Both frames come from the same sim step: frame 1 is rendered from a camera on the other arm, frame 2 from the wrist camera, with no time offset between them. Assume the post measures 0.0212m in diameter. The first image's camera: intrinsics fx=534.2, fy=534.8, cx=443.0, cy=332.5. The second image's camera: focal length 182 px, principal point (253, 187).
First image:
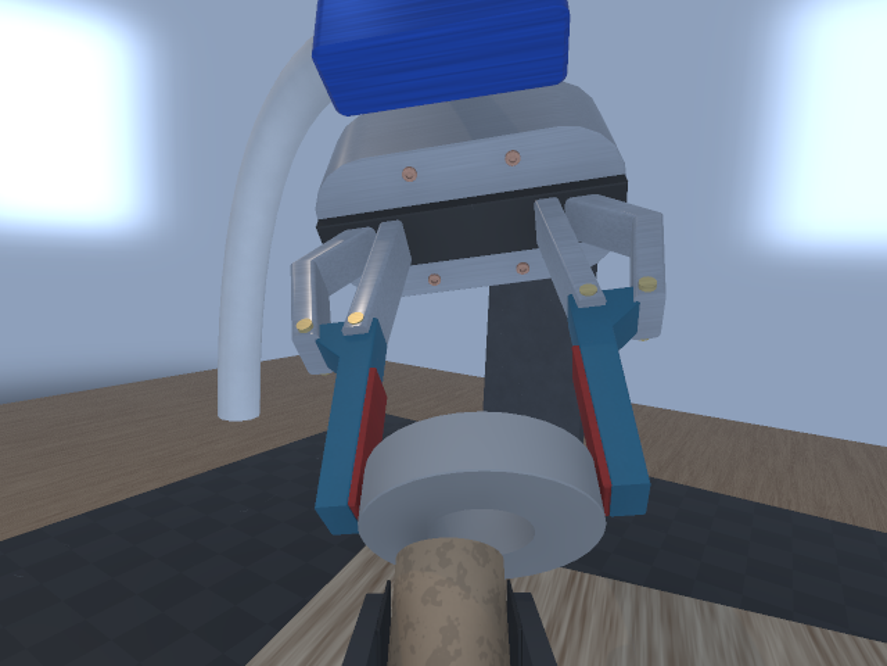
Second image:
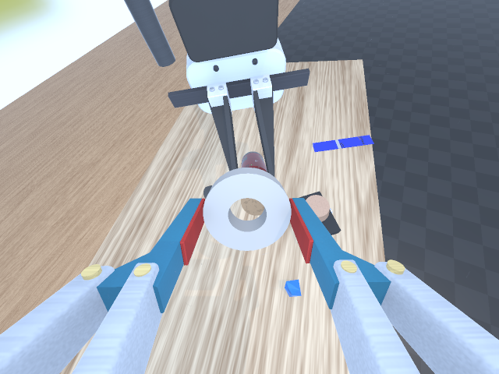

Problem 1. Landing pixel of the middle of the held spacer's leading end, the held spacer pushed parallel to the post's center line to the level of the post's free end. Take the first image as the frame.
(481, 560)

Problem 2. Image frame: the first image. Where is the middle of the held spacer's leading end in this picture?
(480, 534)

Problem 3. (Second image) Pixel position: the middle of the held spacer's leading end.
(247, 205)

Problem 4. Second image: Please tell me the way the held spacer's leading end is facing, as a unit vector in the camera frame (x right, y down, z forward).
[-0.03, -0.37, 0.93]

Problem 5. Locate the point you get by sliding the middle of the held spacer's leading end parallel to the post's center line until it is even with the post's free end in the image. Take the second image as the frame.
(247, 201)

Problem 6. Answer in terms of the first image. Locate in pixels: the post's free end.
(449, 561)

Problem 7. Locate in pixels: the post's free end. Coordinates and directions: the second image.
(257, 201)

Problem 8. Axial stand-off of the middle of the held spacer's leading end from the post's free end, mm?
5.2 mm

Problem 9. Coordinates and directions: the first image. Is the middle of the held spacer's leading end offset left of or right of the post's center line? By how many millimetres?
6.3 mm right

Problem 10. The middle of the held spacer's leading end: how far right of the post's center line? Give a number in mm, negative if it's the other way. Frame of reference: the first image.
6.3

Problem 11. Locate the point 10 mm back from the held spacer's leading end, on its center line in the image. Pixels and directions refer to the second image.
(247, 213)

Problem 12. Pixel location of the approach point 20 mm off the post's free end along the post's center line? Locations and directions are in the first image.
(450, 471)

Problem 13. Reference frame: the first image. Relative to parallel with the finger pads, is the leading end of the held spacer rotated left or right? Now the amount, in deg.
0°

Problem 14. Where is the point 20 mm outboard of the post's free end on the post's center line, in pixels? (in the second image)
(258, 217)

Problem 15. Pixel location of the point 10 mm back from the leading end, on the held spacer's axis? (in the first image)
(479, 489)
